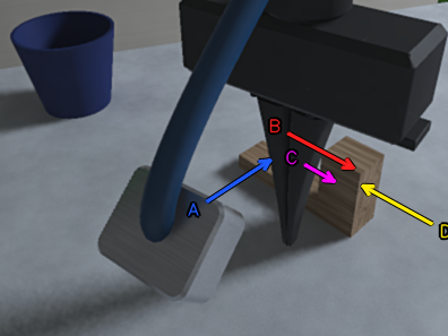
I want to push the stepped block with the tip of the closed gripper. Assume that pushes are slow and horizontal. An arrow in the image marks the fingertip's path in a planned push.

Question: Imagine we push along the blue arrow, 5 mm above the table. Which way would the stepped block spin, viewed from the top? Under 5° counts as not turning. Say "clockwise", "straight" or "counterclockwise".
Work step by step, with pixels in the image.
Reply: The push goes from (207, 201) to (269, 160).
In the image, it goes mostly right.
The center of mass is at (323, 182). Projected to the push's height, it's at (322, 197).
The push's line passes above the center of mass.
Pushing right, above the center of mass, turns it clockwise.
Answer: clockwise
